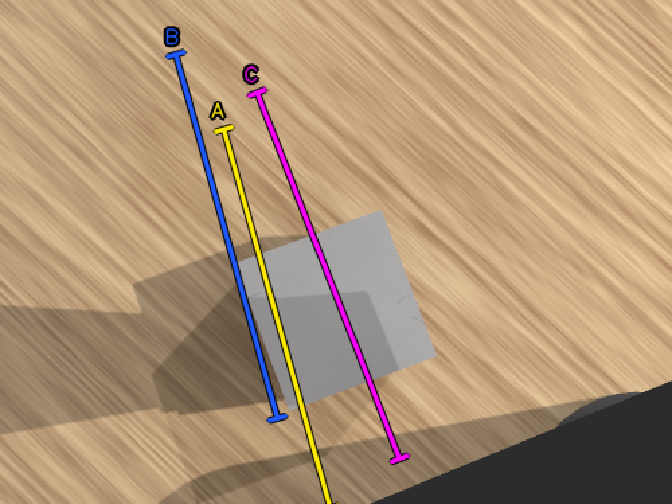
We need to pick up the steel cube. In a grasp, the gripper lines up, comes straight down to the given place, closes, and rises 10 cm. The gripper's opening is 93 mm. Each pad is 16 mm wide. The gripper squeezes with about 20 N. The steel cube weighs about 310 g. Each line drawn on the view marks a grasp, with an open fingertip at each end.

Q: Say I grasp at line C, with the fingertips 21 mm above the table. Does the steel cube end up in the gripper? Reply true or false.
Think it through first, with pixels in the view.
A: Open fingertips: [257, 92] and [399, 458]
Way in: clear.
The fingers overlap it by 13 mm from their tips.
Width at the pads: 33 mm
Once gripped, the pads press on it head-on.
Weight: about 310 g
Center of mass: [329, 312], 2 mm horizontally from the middle of where it's gripped
The pads can hold that.
Answer: true
